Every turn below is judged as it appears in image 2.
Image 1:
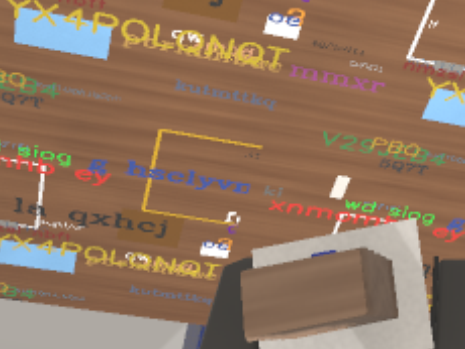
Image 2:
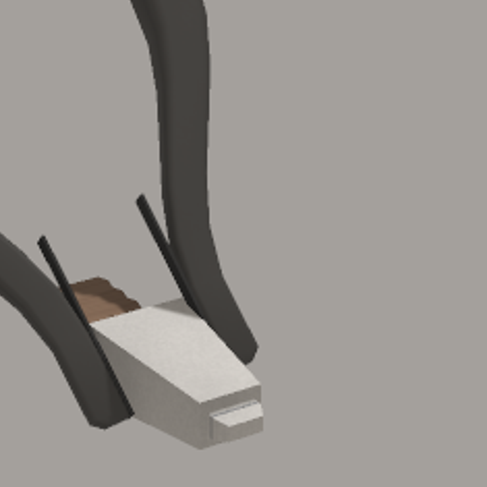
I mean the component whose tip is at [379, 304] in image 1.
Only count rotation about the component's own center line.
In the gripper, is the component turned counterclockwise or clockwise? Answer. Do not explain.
Clockwise
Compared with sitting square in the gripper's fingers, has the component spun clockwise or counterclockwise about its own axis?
Clockwise
